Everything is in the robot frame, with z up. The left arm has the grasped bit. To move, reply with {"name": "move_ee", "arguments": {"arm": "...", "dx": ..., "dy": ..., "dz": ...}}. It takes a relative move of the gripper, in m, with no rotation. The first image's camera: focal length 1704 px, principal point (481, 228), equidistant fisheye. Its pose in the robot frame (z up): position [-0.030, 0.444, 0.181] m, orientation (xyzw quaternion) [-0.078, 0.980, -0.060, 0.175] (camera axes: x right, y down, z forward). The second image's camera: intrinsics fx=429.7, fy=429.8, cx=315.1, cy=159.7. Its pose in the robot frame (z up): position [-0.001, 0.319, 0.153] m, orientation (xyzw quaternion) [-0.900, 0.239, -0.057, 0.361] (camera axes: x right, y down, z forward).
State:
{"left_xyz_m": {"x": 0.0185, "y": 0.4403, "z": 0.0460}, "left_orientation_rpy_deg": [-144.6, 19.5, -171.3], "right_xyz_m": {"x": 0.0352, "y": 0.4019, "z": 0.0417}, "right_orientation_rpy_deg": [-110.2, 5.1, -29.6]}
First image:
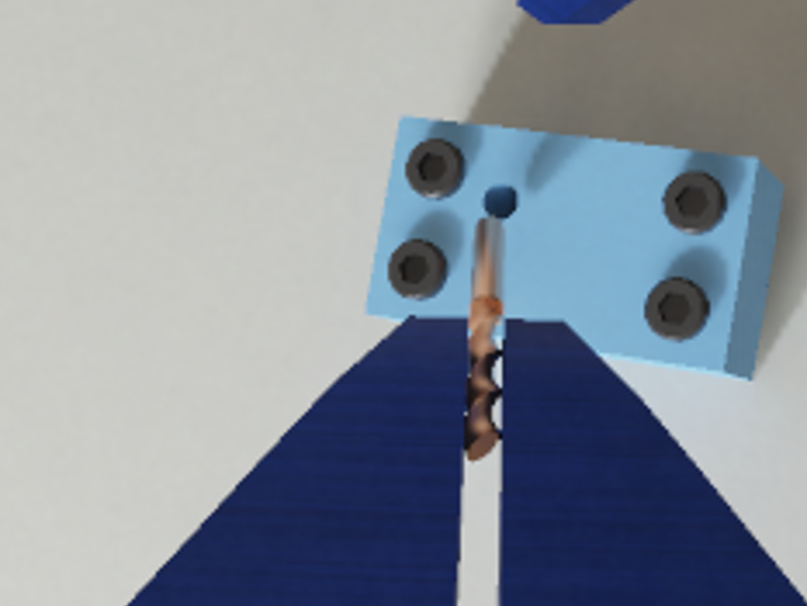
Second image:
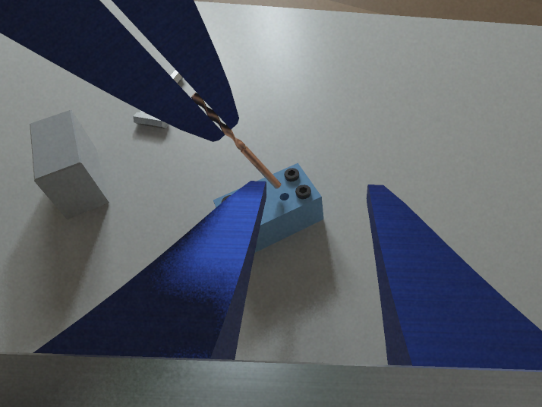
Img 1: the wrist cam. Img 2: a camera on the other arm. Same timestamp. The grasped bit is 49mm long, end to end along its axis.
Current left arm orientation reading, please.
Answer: [-144.6, 19.5, -171.3]

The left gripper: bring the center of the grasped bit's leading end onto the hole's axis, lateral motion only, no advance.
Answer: {"name": "move_ee", "arguments": {"arm": "left", "dx": 0.0006, "dy": -0.0034, "dz": 0.0000}}
